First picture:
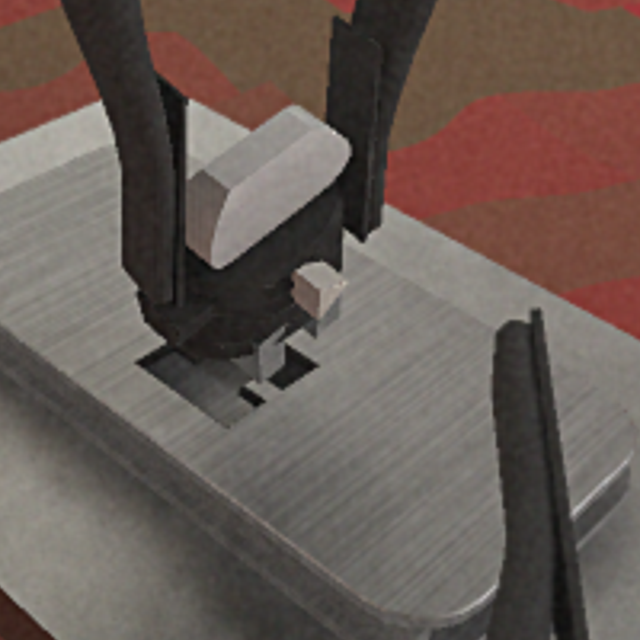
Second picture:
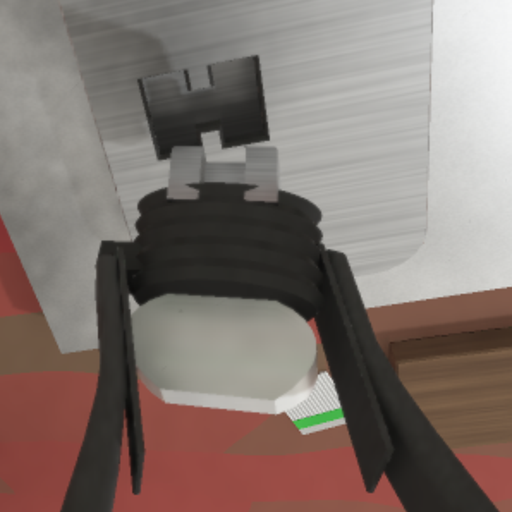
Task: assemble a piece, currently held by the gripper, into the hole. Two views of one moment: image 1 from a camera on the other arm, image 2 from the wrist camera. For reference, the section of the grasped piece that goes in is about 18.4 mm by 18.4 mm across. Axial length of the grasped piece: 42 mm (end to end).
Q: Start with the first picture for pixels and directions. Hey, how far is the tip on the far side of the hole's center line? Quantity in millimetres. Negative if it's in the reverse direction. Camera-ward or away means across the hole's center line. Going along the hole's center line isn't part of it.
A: -2.8
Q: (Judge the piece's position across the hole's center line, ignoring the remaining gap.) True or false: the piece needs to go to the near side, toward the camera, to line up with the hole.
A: False
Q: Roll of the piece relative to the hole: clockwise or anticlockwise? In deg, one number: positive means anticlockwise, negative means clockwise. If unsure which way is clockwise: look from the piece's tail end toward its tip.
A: -1
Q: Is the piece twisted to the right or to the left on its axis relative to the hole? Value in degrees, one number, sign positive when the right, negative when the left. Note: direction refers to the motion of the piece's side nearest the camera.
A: -1
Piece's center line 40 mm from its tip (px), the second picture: (218, 391)
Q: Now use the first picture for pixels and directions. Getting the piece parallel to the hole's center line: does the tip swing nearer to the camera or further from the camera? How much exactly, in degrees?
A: Nearer, 16 degrees
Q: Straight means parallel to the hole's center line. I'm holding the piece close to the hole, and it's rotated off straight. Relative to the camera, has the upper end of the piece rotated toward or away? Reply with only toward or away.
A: toward
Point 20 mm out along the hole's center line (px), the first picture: (231, 266)
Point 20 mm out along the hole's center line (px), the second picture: (224, 188)
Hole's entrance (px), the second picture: (205, 110)
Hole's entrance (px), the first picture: (227, 363)
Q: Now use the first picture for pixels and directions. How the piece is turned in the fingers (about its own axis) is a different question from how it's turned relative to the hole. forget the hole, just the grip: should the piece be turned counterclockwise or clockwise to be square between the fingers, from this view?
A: clockwise
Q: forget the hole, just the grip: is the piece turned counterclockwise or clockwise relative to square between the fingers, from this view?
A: counterclockwise
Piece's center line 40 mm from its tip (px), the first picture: (258, 155)
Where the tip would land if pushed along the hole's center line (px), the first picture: (258, 375)
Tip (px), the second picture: (228, 173)
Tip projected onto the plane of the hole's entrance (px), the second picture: (217, 130)
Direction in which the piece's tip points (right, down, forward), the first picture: [-0.01, 0.77, 0.64]
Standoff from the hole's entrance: 11.5 mm
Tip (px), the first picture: (261, 320)
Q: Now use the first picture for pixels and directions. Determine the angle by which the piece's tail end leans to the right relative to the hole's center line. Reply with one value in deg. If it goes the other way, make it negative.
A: -3
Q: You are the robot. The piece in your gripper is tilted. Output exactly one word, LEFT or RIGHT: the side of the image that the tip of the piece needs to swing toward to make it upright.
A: LEFT
